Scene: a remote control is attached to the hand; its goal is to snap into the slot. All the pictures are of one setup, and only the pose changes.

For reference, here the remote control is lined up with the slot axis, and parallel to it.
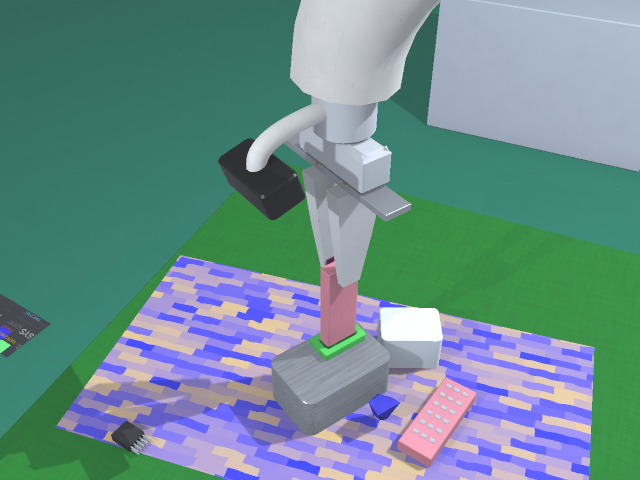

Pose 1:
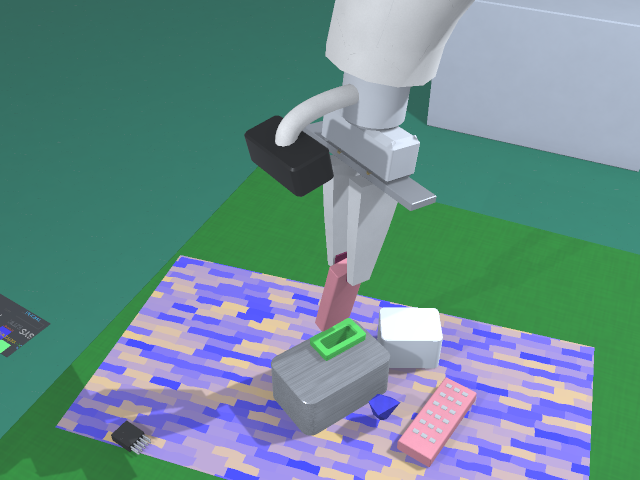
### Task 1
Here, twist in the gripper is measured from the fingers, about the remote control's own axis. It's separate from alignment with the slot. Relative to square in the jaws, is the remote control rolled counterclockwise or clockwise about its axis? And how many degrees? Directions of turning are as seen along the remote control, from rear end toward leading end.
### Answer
0.9 deg counterclockwise
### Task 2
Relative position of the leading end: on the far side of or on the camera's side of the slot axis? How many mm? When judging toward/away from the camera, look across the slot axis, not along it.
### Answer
6.0 mm to the far side
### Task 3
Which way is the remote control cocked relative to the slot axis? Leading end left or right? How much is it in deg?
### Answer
8.5 deg left
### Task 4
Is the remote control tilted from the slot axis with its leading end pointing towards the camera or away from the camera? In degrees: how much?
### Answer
12.6 deg away

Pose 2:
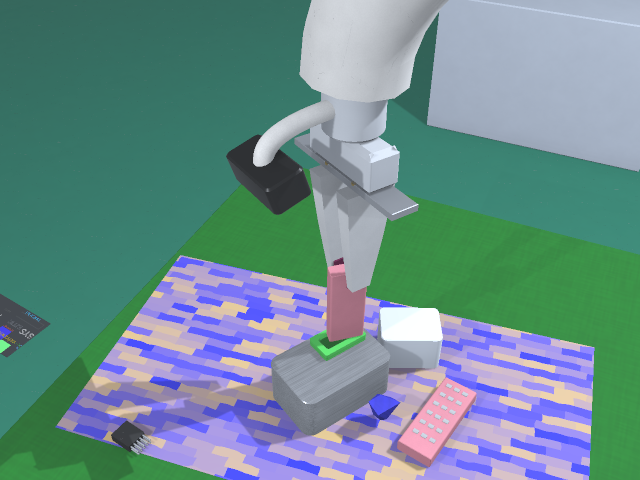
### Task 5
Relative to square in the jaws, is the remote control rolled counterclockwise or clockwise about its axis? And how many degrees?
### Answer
17.9 deg clockwise
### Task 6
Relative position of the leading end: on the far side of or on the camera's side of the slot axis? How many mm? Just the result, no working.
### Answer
2.7 mm to the far side
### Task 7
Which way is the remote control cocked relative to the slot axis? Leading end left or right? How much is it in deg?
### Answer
0.4 deg left
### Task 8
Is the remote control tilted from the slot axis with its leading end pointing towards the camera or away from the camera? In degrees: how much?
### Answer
4.7 deg away

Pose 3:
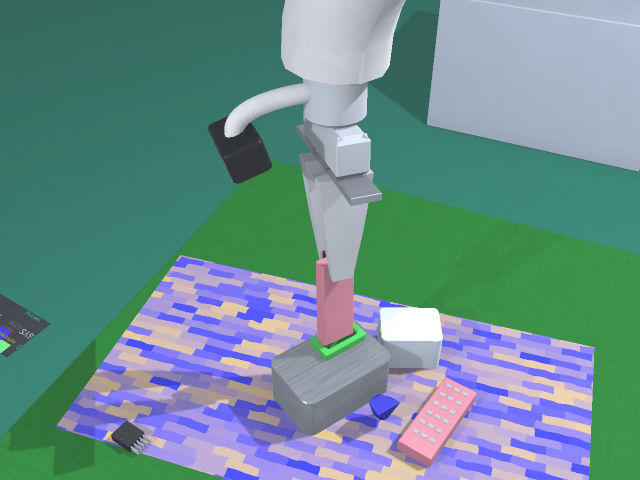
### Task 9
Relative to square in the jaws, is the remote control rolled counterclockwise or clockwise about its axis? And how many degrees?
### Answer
14.3 deg counterclockwise
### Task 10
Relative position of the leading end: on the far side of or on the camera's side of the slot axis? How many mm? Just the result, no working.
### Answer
1.8 mm to the camera's side
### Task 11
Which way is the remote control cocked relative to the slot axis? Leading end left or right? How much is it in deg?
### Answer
1.1 deg right
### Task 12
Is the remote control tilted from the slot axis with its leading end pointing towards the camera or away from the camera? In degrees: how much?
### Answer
5.4 deg towards

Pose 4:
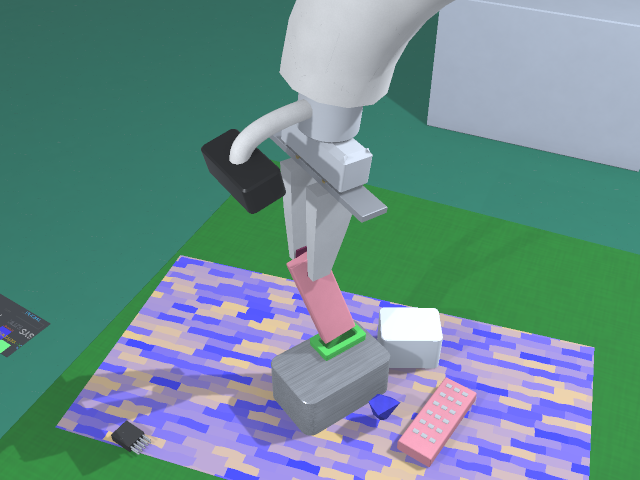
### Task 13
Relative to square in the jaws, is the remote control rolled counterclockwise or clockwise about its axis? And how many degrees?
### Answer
6.0 deg clockwise
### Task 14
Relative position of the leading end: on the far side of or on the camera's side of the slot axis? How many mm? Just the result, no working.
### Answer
0.0 mm
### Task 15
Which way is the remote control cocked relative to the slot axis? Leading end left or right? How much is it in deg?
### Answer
20.5 deg right
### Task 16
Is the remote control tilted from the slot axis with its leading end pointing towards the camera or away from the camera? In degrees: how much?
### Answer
7.2 deg towards

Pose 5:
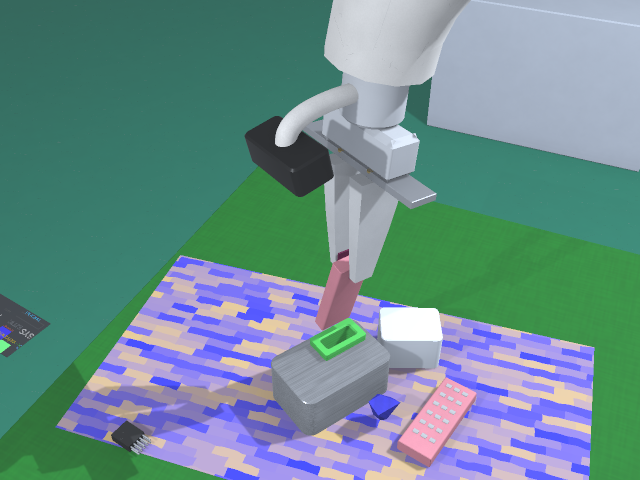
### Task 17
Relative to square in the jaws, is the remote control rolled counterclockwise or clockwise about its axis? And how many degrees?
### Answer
0.2 deg counterclockwise
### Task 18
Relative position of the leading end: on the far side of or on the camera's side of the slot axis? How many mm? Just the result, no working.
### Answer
7.4 mm to the far side
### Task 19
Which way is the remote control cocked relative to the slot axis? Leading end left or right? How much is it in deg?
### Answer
10.2 deg left
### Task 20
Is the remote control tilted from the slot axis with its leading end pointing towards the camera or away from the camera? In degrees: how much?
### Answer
10.4 deg away

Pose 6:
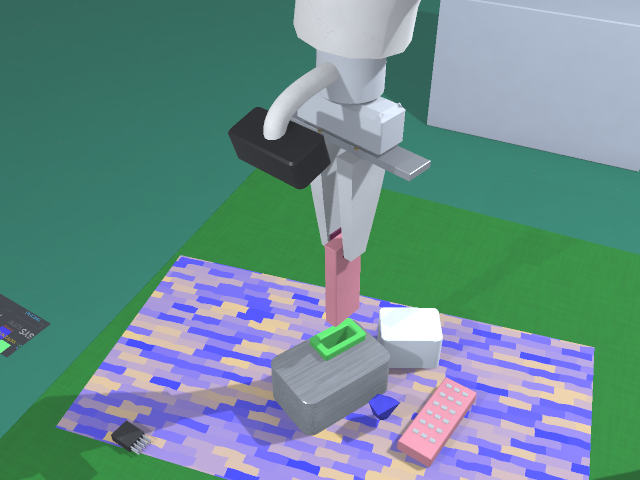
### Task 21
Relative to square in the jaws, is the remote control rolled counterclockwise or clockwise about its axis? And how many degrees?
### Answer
0.0 deg
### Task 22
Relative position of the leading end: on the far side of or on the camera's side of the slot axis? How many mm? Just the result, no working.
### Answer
5.8 mm to the camera's side
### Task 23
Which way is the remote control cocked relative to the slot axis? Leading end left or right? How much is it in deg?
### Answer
1.0 deg right
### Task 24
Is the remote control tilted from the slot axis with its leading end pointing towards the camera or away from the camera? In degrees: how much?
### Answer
0.6 deg away

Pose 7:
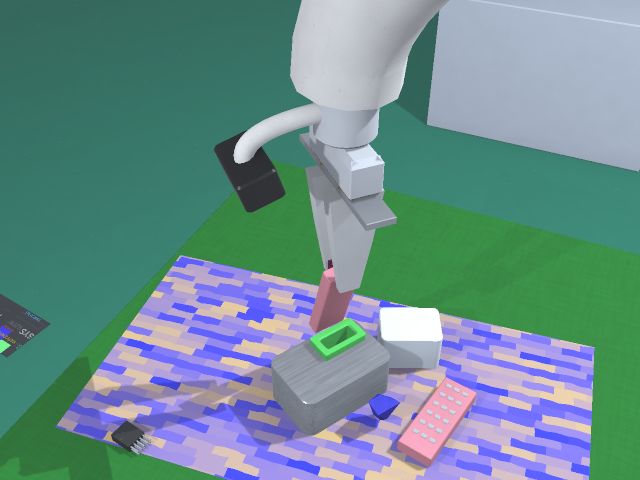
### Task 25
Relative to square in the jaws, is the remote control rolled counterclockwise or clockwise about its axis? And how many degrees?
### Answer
11.1 deg counterclockwise
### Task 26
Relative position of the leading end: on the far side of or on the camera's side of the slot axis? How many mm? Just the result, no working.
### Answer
15.6 mm to the far side
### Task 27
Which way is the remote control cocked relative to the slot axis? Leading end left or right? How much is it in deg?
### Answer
8.8 deg left
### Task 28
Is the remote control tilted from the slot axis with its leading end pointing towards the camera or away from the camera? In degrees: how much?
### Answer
14.0 deg away
